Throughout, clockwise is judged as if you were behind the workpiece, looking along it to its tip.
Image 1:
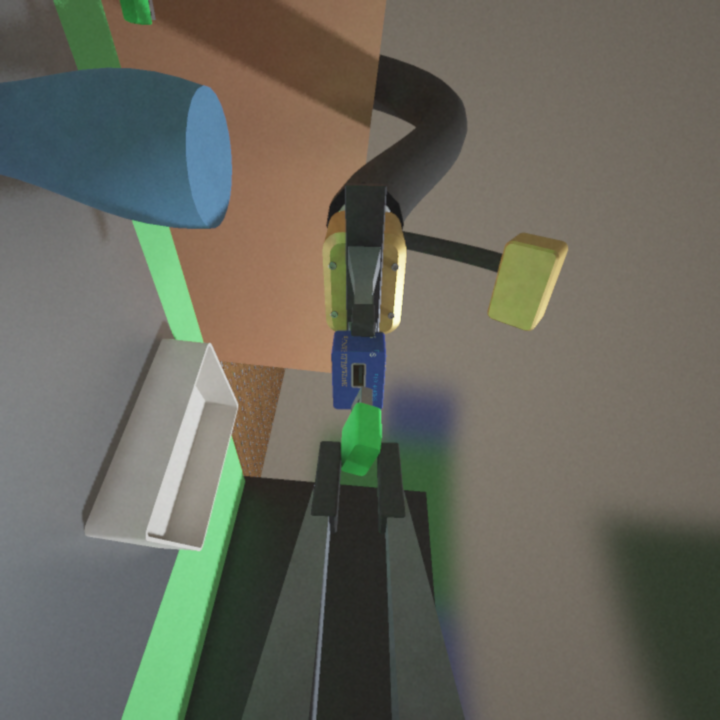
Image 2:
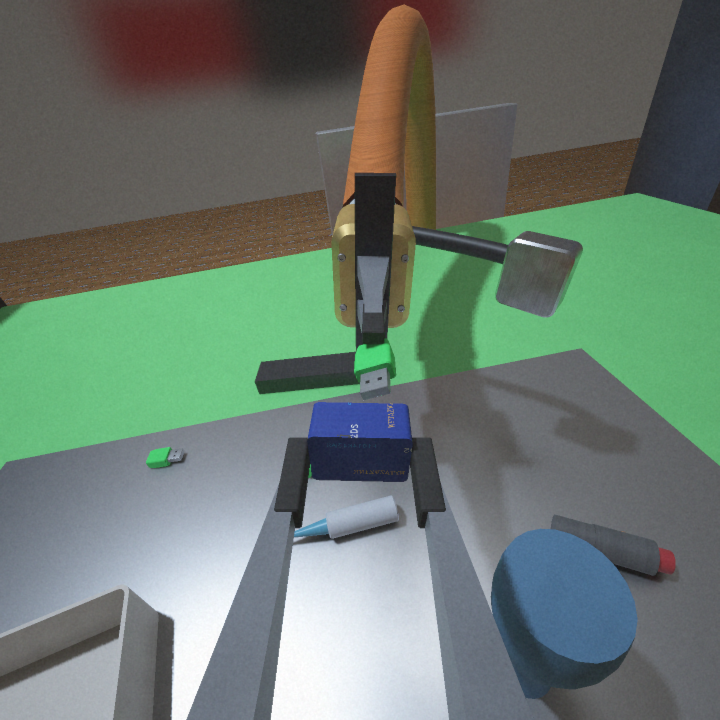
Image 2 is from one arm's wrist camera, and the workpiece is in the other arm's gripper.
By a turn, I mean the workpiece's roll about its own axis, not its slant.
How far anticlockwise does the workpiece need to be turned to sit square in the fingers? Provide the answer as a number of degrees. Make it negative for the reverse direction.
+21
